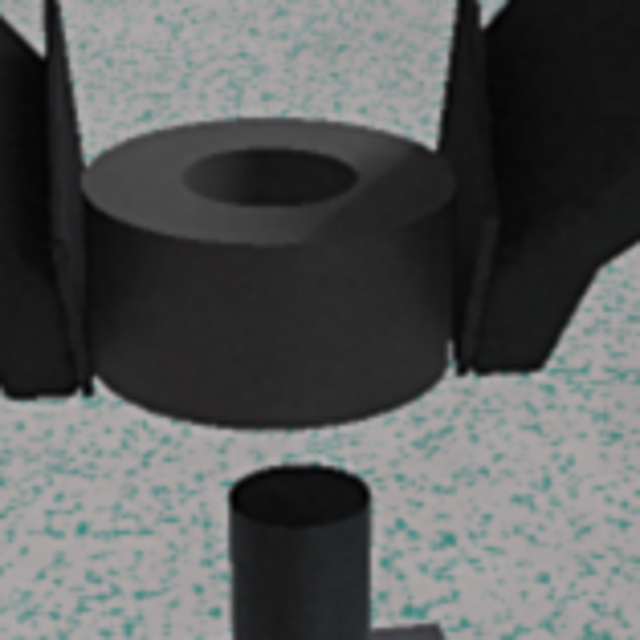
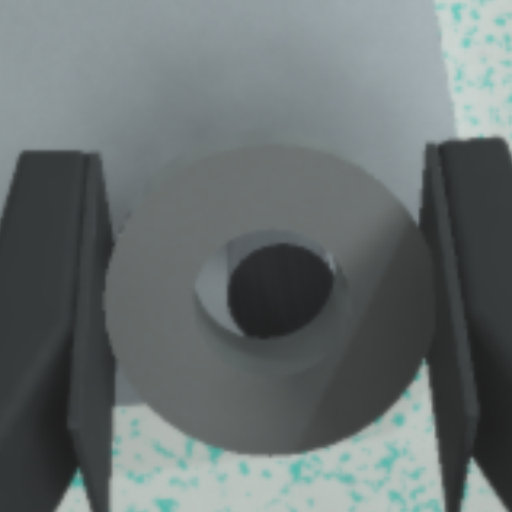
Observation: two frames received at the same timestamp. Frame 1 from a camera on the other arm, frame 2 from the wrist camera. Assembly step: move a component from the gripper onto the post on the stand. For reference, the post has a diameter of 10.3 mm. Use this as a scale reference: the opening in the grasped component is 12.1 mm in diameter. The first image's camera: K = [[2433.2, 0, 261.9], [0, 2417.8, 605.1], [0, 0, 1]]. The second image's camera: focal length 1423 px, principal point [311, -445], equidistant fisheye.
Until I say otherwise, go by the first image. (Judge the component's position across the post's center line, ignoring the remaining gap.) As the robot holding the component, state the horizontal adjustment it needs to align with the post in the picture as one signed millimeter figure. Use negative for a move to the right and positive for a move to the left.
-1.9 mm

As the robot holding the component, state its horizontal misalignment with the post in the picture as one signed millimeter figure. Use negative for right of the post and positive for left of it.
+1.9 mm

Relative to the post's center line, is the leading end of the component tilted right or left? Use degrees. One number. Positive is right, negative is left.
-1.1

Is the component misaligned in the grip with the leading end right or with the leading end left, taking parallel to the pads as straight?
Left

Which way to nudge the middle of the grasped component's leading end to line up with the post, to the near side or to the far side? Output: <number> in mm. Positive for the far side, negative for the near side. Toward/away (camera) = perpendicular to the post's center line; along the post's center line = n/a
-4.0
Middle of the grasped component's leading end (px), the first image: [269, 356]
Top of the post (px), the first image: [299, 494]
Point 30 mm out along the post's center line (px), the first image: [293, 86]
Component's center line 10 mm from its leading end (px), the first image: [269, 223]
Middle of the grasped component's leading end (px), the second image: [264, 272]
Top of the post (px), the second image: [282, 296]
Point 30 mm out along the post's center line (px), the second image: [298, 375]
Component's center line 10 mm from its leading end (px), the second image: [269, 295]
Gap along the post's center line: 9.1 mm
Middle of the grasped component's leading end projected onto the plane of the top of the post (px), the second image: [261, 255]
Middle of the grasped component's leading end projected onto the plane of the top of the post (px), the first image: [272, 470]
